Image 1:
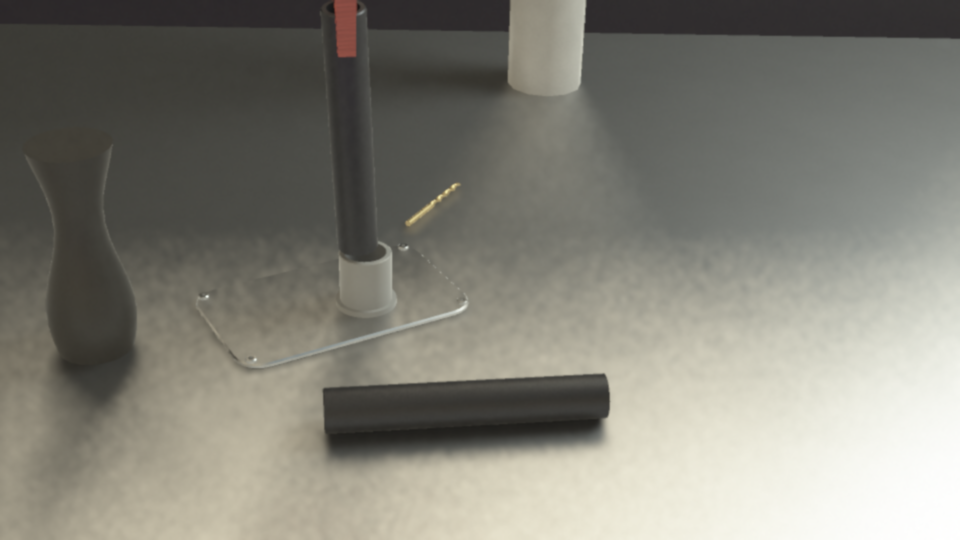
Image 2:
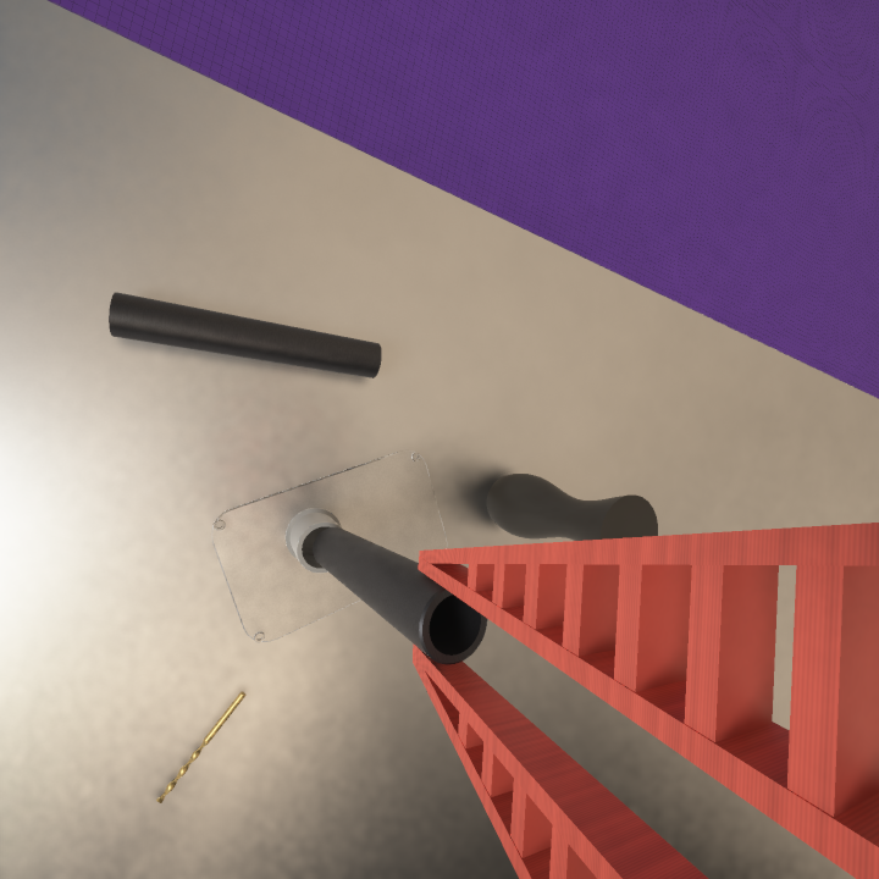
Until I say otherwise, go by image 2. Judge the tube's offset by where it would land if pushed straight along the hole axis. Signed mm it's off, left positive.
-3.5 mm
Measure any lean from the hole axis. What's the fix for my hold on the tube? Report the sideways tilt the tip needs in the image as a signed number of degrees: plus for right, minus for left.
2.5°
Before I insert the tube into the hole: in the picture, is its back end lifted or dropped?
Lifted
